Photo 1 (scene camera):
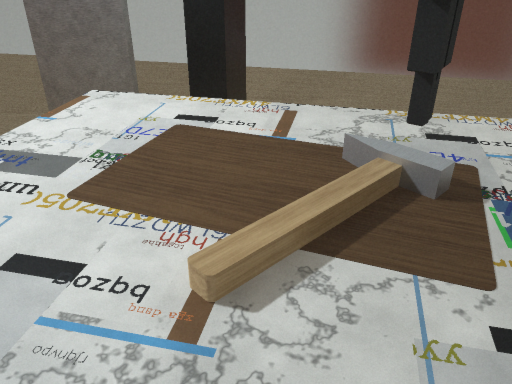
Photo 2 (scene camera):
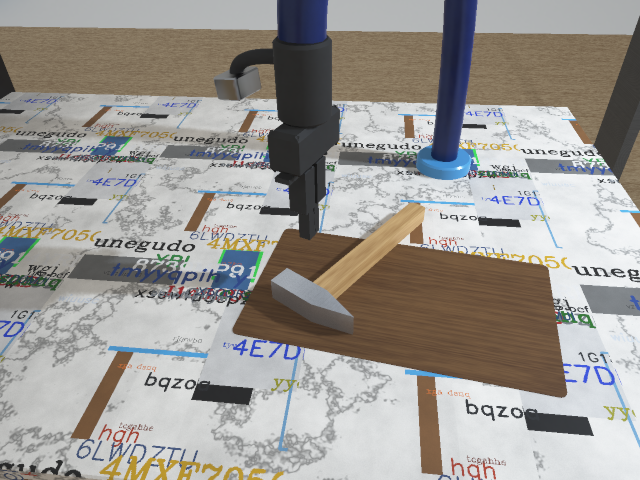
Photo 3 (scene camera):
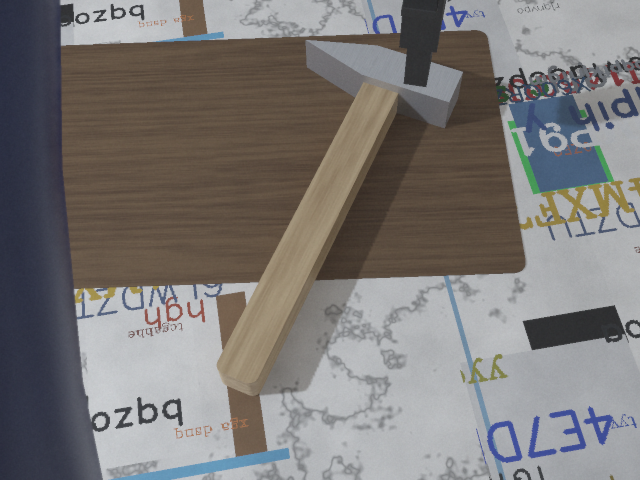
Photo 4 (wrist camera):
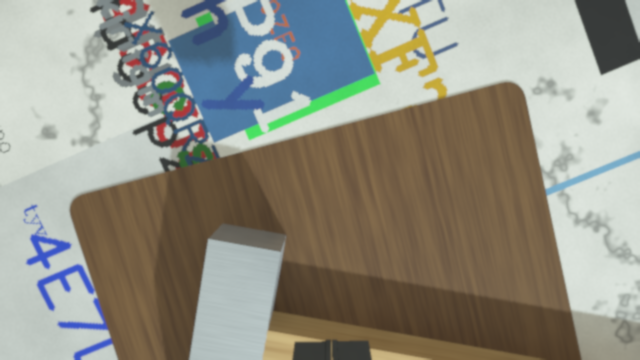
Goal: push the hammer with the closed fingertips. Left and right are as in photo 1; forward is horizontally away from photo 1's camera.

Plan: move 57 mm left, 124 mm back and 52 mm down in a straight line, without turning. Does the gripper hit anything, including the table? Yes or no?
No
